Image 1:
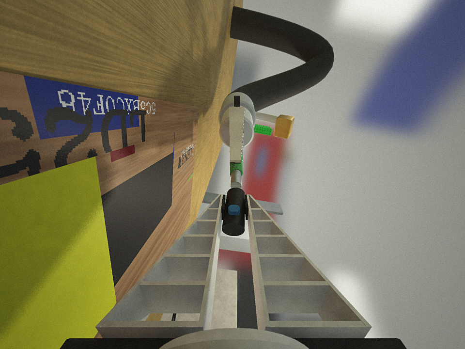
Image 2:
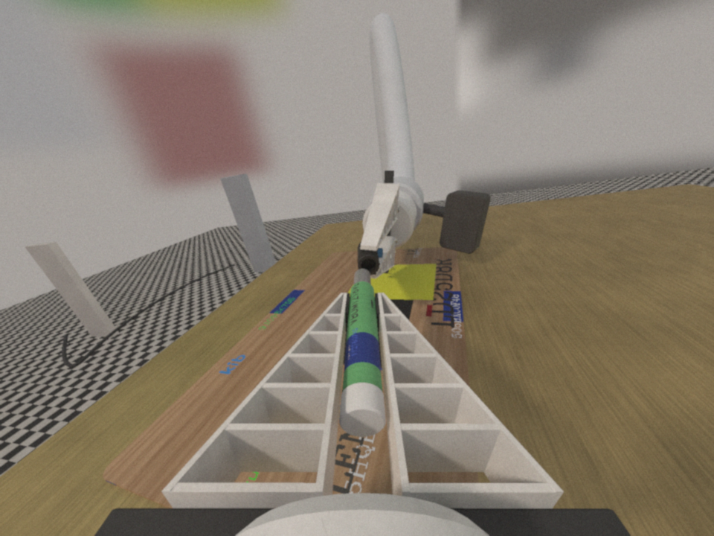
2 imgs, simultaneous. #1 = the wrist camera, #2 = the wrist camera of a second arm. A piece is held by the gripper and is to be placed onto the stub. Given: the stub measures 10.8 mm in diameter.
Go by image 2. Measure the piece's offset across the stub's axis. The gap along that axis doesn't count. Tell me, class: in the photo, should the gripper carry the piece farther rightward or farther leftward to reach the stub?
It should carry it farther leftward.
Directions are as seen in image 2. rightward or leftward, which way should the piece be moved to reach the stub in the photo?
leftward
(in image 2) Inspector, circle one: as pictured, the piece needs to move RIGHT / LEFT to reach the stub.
Left
